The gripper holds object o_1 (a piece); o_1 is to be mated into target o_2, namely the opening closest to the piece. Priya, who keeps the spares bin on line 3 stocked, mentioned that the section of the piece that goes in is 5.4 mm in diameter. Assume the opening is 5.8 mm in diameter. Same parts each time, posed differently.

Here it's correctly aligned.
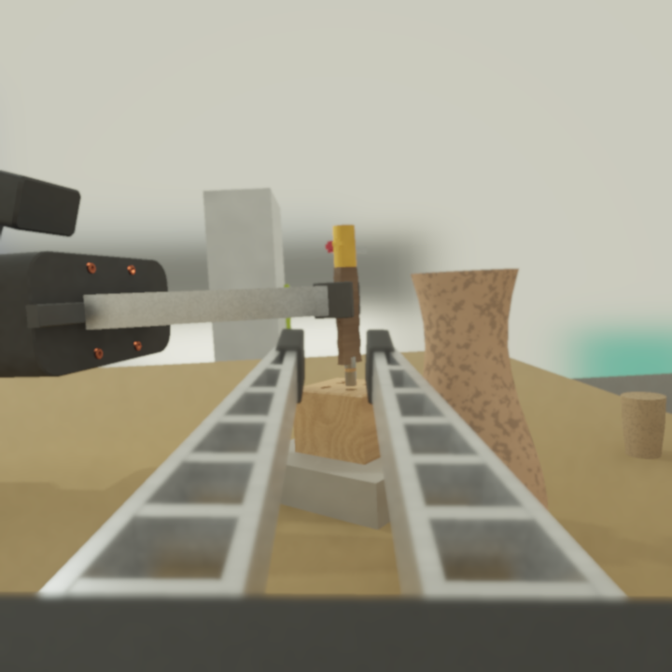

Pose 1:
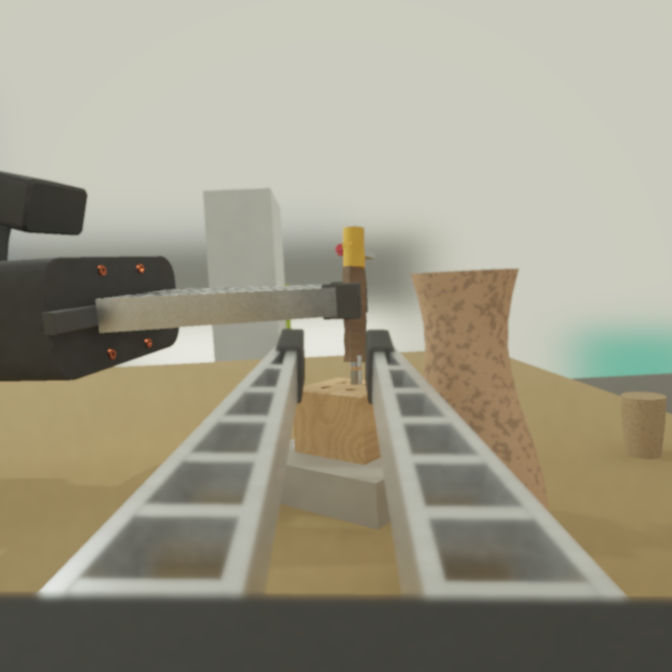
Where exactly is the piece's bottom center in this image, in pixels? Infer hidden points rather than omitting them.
(356, 384)

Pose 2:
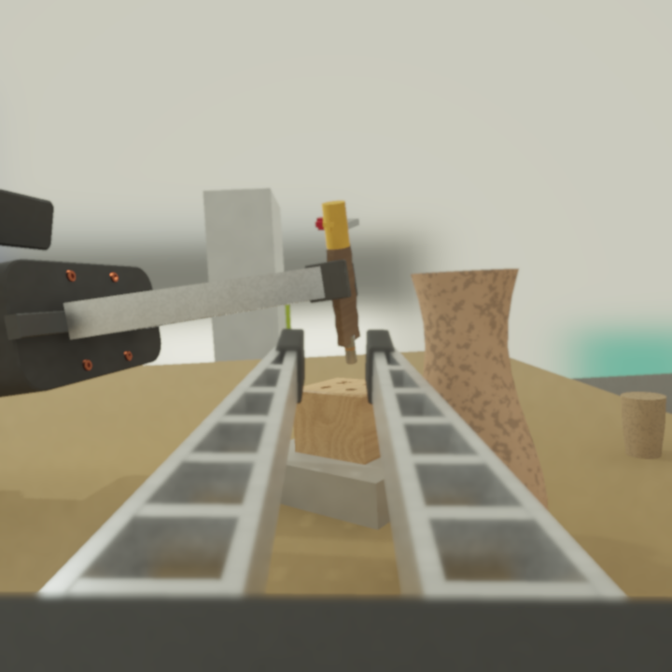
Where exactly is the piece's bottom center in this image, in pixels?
(351, 362)

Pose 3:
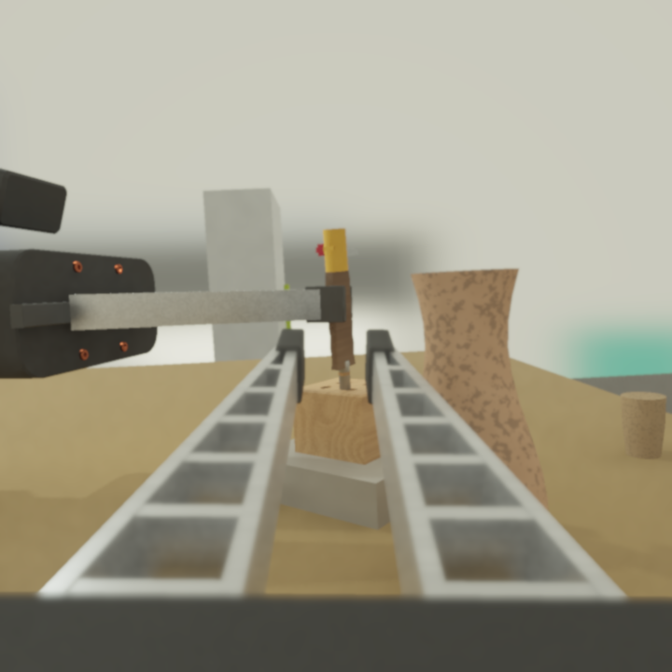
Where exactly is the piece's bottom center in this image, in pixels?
(345, 388)

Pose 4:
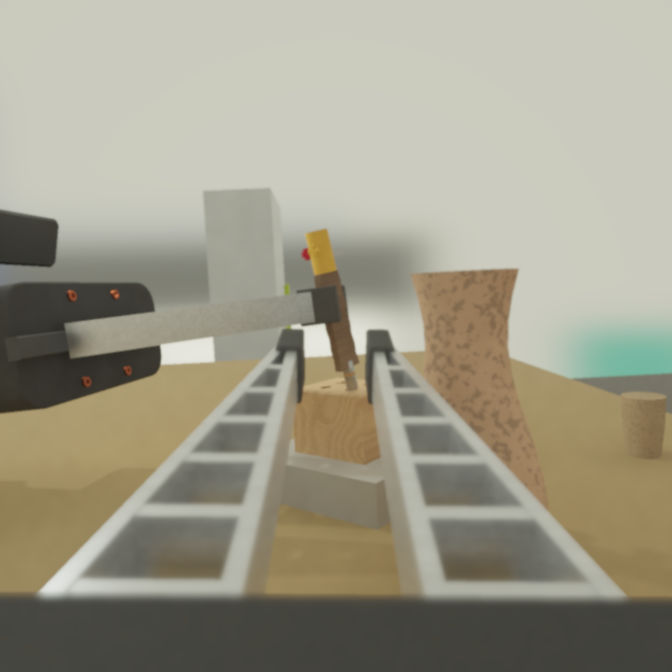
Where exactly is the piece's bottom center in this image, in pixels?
(352, 389)

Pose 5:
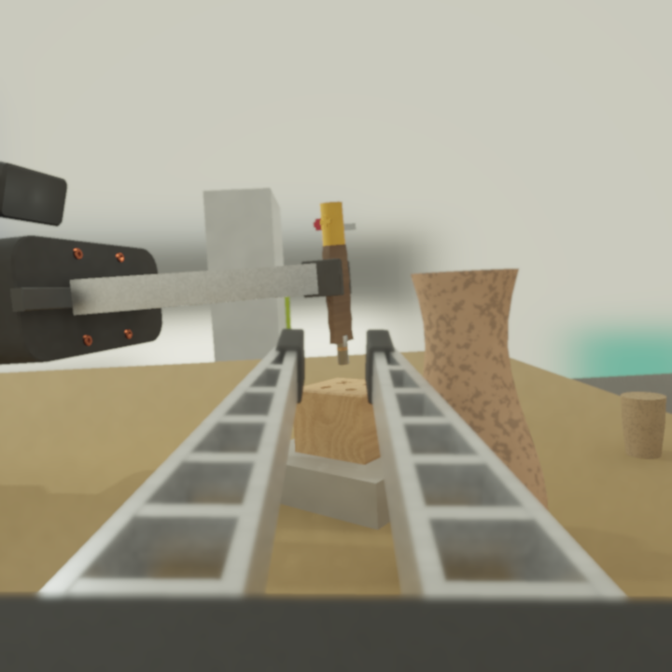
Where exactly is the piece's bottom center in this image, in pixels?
(343, 364)

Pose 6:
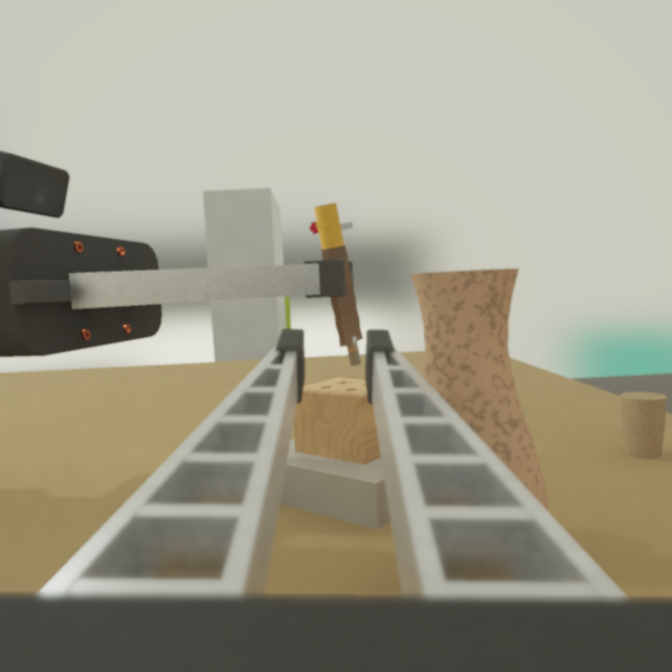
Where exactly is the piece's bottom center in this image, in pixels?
(355, 364)
